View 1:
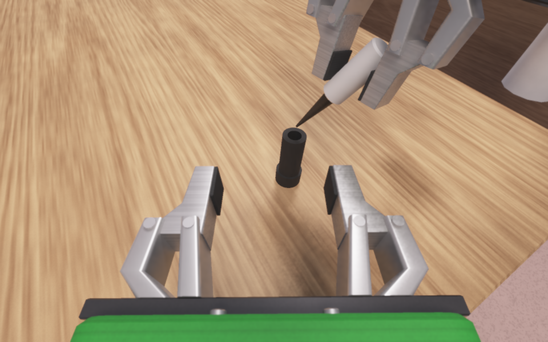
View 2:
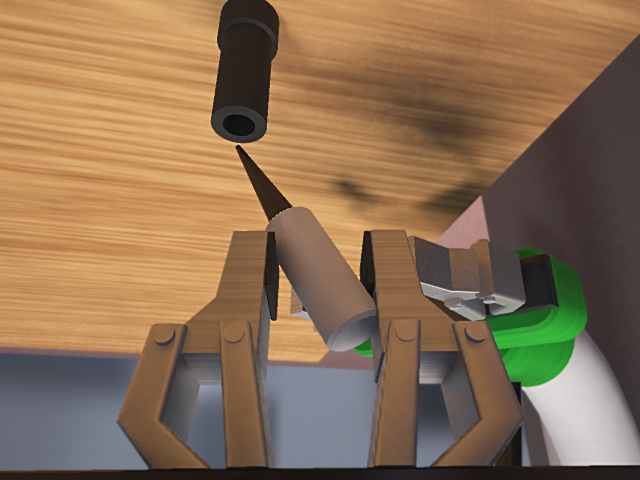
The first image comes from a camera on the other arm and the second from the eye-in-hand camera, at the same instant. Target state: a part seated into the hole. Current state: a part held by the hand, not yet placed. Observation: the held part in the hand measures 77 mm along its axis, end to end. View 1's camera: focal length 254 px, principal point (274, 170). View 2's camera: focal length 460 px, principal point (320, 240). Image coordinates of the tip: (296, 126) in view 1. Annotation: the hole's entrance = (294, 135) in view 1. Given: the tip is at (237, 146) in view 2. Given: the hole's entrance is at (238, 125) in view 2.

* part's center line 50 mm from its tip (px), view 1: (345, 83)
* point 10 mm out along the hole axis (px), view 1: (296, 125)
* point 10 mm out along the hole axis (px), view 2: (236, 149)
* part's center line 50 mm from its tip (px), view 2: (305, 253)
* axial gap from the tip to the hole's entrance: 9 mm
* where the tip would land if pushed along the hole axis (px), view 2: (240, 125)
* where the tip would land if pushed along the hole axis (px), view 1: (295, 135)
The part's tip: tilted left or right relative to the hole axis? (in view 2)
left
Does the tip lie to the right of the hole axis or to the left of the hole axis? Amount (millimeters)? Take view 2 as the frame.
0 mm
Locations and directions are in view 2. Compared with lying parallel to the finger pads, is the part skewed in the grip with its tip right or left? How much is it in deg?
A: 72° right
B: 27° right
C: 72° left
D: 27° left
D
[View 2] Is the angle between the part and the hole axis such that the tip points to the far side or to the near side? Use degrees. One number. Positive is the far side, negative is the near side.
+18
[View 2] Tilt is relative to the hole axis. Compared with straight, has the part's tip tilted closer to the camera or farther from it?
Farther from the camera.
